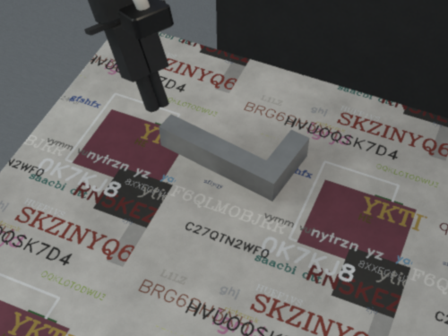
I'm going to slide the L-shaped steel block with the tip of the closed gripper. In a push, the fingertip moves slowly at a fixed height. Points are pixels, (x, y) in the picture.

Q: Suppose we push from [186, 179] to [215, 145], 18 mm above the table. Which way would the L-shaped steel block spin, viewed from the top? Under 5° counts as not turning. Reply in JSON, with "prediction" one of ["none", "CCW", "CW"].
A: {"prediction": "CW"}
